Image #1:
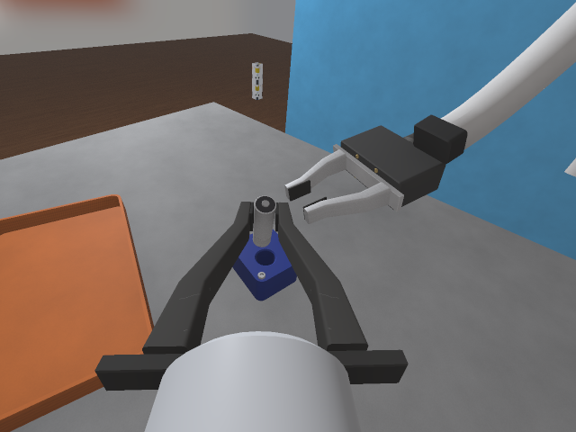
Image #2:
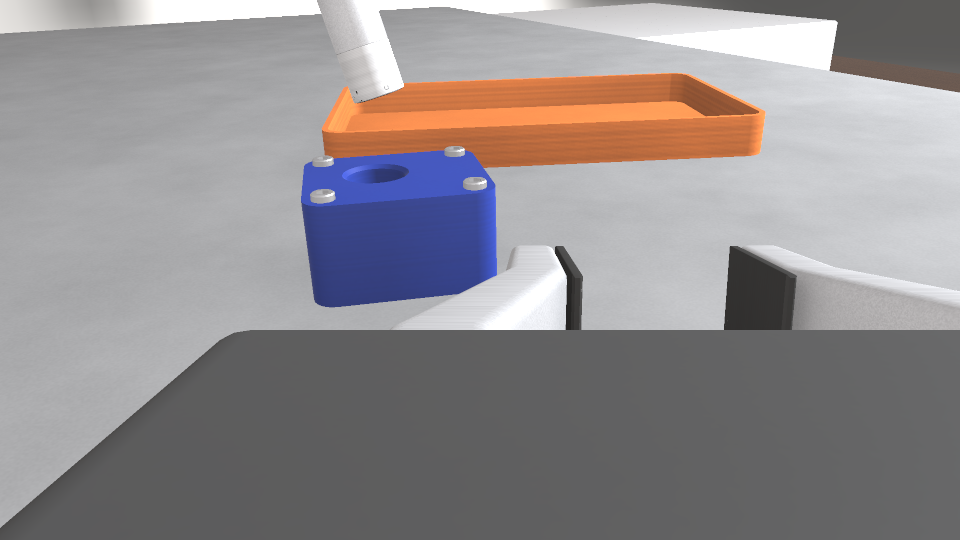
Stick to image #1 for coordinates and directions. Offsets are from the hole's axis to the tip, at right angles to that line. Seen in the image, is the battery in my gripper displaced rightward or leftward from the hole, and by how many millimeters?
Leftward, 3.8 mm
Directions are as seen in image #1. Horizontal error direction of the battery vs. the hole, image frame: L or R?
L
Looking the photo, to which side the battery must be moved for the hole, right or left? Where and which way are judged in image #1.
Right
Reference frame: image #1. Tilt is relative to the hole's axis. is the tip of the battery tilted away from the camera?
yes
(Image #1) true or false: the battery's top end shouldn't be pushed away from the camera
false
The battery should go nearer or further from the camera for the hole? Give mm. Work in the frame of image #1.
Nearer, 0.9 mm.
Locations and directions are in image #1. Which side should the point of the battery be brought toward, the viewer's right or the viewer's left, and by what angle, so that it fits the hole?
The viewer's right, 2.3°
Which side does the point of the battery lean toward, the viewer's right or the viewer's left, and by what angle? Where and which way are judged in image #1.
The viewer's left, 2.3°
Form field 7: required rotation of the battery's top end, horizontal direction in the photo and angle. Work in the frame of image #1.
Left, 2.3°
